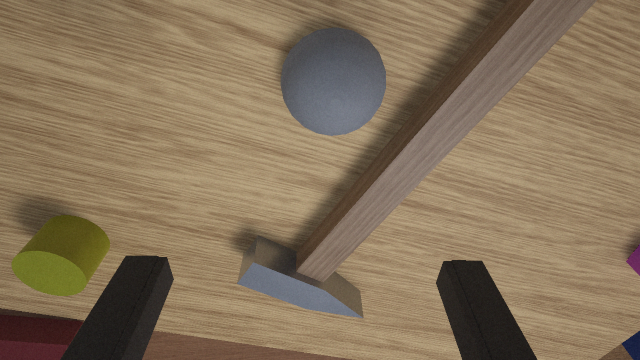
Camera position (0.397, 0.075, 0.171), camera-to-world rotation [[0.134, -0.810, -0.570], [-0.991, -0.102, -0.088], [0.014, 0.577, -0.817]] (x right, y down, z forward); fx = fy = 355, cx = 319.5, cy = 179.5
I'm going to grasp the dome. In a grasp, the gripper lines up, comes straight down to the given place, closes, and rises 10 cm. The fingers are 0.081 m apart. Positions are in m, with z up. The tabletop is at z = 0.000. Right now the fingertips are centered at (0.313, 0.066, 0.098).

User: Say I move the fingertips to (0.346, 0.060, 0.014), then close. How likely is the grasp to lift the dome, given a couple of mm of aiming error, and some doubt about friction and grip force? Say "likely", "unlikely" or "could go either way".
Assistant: could go either way
